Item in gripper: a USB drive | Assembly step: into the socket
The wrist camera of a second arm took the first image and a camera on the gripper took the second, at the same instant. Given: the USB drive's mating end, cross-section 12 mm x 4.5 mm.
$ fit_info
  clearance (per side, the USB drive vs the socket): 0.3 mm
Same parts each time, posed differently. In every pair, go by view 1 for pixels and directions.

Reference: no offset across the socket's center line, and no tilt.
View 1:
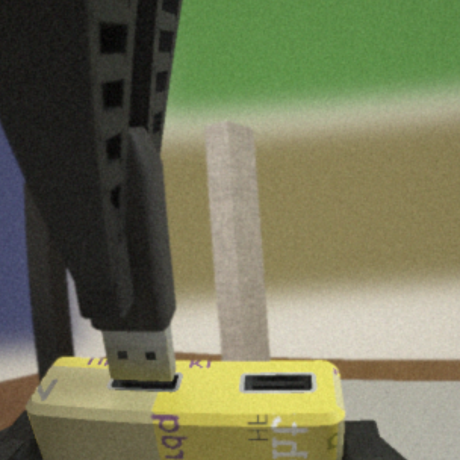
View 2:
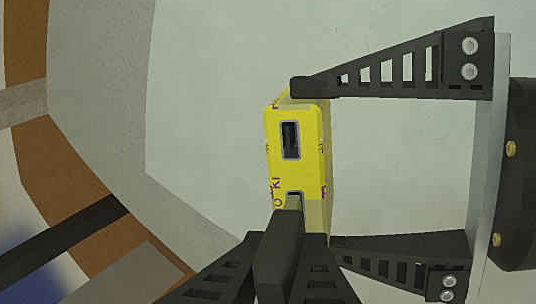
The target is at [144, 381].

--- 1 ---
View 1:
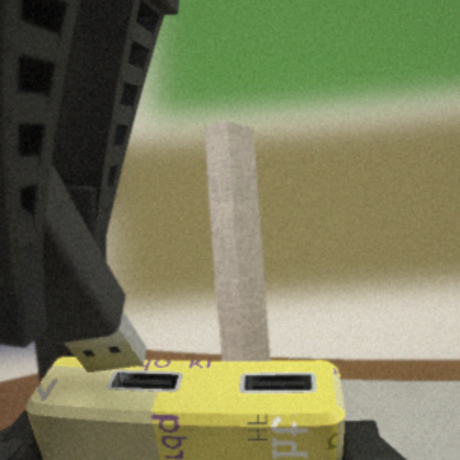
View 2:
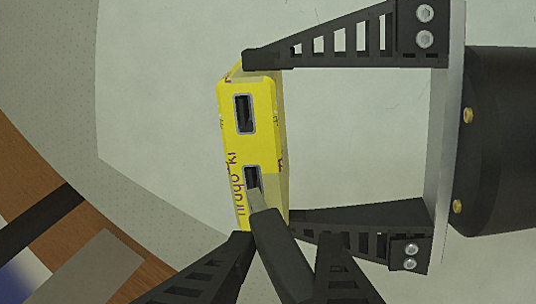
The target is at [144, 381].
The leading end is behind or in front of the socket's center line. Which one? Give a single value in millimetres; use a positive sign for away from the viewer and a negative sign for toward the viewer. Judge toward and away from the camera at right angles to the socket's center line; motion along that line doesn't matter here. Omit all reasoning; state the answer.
2
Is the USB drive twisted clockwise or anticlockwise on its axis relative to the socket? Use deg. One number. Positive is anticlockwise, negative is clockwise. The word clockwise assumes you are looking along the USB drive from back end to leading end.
1

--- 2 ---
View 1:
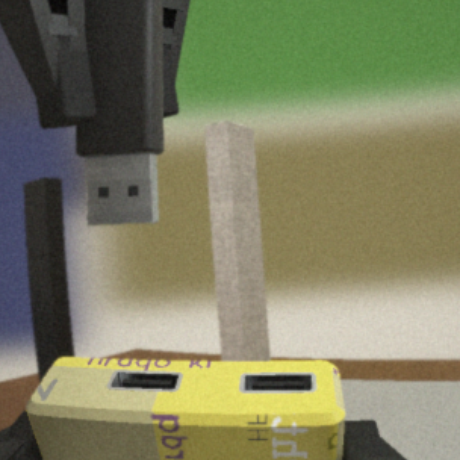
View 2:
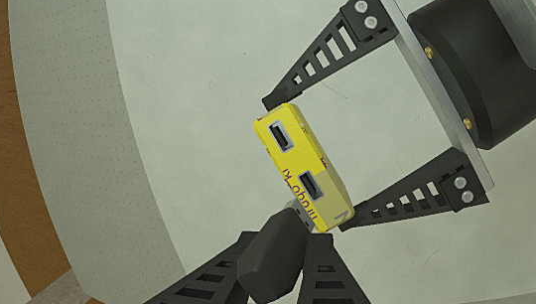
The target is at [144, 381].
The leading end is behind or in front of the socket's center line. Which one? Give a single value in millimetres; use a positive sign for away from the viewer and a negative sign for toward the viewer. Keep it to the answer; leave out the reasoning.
5
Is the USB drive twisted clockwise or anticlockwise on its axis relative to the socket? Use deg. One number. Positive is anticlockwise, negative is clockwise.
2

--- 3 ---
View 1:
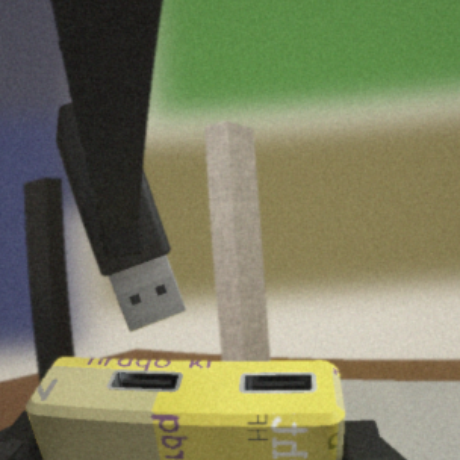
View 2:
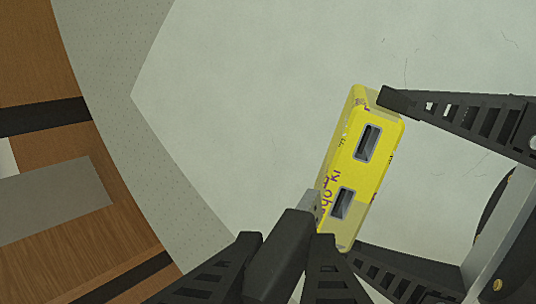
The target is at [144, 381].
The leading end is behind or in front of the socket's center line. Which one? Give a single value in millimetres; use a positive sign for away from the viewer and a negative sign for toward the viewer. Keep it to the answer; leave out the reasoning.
9
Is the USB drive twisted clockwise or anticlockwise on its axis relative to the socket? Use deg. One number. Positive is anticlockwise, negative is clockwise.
22

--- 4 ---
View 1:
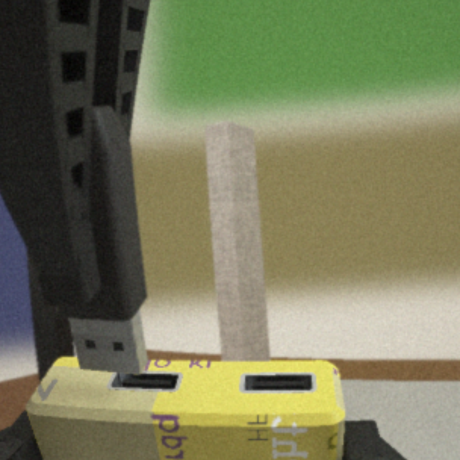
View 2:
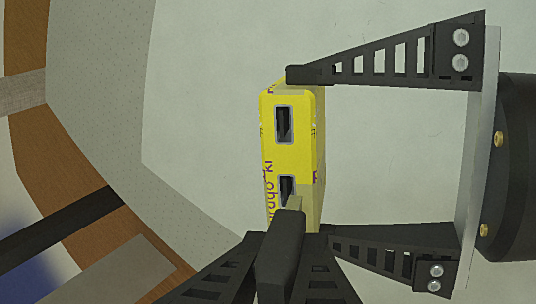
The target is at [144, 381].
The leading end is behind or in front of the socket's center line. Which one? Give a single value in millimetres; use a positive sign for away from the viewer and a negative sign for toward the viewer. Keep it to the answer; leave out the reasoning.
-2
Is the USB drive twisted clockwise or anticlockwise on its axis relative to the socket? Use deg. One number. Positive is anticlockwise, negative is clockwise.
-4
